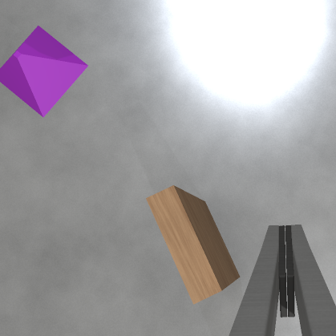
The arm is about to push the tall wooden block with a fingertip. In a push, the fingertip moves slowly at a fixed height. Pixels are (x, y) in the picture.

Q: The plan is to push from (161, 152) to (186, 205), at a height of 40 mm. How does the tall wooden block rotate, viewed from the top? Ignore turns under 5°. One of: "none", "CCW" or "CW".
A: none
